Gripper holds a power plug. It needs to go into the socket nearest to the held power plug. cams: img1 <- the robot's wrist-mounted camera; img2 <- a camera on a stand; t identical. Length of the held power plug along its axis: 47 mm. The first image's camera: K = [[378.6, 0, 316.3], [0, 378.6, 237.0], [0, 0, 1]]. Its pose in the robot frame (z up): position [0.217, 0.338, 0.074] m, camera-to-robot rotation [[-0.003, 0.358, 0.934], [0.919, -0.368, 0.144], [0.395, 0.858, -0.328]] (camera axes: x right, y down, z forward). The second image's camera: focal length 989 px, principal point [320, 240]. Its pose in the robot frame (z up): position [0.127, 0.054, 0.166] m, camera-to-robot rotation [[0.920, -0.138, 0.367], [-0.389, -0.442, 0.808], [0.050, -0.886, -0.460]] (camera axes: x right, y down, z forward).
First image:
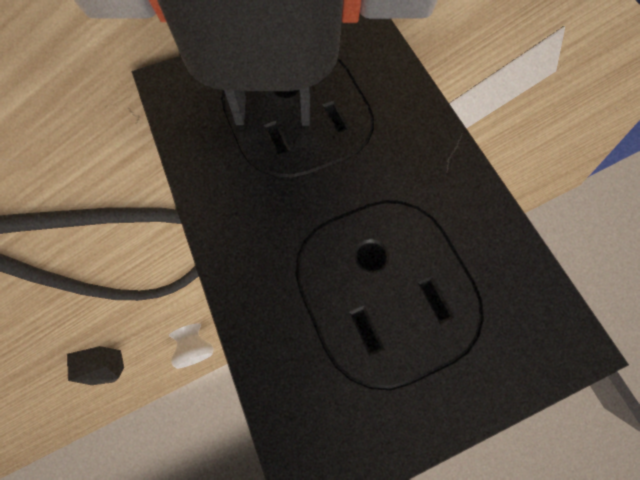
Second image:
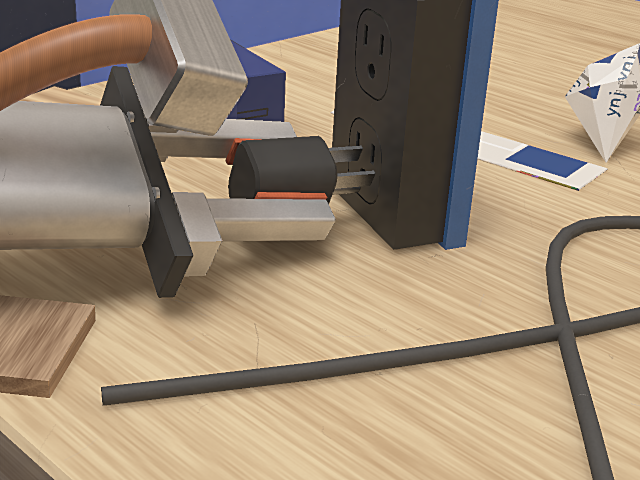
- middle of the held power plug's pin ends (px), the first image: [274, 90]
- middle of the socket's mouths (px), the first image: [296, 107]
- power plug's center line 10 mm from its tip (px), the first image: [268, 52]
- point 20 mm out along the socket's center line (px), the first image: [290, 19]
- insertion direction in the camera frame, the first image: [0.00, 0.36, 0.93]
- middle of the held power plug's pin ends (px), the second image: [362, 175]
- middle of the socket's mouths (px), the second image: [364, 160]
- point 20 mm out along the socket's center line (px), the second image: [314, 166]
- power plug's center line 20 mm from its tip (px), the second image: [313, 179]
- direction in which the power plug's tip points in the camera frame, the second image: [0.91, -0.10, 0.40]
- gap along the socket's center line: 1.6 mm
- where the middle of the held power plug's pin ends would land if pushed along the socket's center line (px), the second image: [366, 174]
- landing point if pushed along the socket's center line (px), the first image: [275, 96]
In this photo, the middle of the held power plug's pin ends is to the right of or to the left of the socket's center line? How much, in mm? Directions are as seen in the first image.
left, 4.1 mm
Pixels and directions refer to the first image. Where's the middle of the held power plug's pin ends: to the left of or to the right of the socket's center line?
left
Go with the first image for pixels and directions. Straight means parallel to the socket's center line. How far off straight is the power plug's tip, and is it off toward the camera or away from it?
3°, away from the camera
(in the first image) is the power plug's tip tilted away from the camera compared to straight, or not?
yes
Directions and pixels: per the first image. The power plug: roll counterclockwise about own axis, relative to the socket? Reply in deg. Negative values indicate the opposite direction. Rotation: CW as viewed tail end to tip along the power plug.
-23
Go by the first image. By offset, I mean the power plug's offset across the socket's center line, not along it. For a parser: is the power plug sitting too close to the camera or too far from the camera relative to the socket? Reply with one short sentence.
It is too far from the camera.
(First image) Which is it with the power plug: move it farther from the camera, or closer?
Move it closer to the camera, 3.3 mm.
